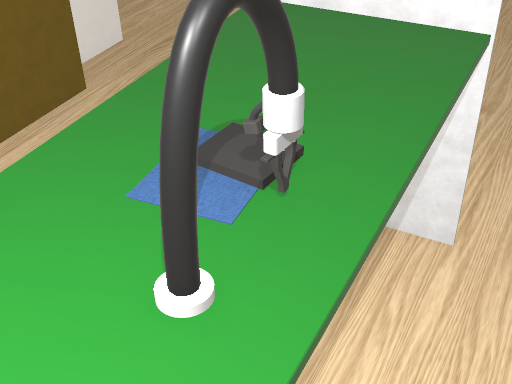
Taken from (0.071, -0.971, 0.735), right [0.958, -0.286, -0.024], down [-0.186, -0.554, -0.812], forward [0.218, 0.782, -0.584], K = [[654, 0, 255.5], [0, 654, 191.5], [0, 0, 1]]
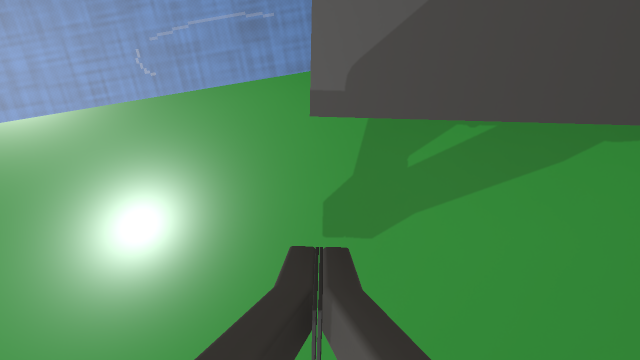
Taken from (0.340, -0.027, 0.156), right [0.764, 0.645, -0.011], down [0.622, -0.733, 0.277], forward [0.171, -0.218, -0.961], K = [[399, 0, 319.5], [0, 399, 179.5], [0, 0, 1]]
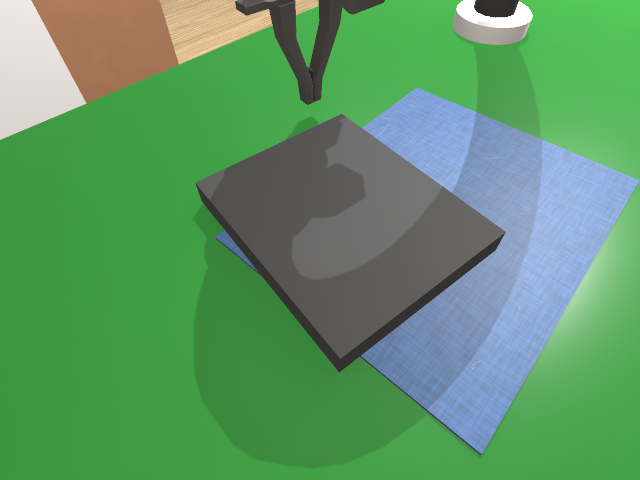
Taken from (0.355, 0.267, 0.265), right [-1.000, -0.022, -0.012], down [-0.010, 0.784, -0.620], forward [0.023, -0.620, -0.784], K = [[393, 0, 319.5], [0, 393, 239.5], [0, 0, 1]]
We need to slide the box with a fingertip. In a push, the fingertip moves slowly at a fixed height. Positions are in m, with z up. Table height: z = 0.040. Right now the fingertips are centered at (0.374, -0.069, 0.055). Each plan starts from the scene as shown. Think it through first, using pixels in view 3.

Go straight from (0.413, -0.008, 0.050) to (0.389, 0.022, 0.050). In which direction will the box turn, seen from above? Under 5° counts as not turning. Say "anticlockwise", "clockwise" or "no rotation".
Center of mass: (340, 215)
Path: (262, 143) to (287, 167)
Looking along the push, its line passes 0.001 m right of the center of mass.
That leaves almost no lever to turn it.
Answer: no rotation

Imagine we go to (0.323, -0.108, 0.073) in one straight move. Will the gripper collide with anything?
Path of the gripper's tip: (310, 99) to (364, 60)
Height above the table: 0.015 m to 0.033 m
Nothing is in the way.
Answer: No

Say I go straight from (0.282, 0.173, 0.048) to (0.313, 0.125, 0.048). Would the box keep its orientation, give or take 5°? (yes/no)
Center of mass: (340, 215)
Path: (455, 346) to (392, 275)
The line of the push goes through the center of mass.
That leaves almost no lever to turn it.
Answer: yes

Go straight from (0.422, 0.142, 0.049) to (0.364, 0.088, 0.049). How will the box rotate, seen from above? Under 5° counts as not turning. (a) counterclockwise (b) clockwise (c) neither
Center of mass: (340, 215)
Path: (222, 295) to (316, 230)
Looking along the push, its line passes 0.002 m left of the center of mass.
That leaves almost no lever to turn it.
Answer: c

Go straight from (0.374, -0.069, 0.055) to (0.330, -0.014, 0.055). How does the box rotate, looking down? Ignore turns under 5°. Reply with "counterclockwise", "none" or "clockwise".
Center of mass: (340, 215)
Path: (310, 99) to (359, 135)
Looking along the push, its line passes 0.068 m left of the center of mass.
Pushing on the left turns it clockwise.
Answer: clockwise
